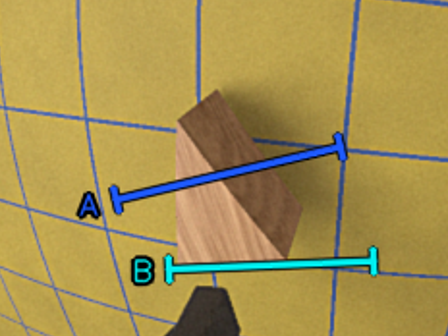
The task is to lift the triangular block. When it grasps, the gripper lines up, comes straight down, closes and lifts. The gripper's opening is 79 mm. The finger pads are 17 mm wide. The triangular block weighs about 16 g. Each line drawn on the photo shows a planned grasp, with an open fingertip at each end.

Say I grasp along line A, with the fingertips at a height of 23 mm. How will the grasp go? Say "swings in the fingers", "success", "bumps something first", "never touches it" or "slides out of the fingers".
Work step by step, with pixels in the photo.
Open fingertips: (116, 199) and (340, 146)
Way in: clear.
The fingers overlap it by 8 mm from their tips.
Width at the pads: 23 mm
Once gripped, the pads press on it about 20° from head-on.
Weight: about 16 g
Center of mass: (228, 196), 10 mm horizontally from the middle of where it's gripped
The pads can hold that.
Answer: success
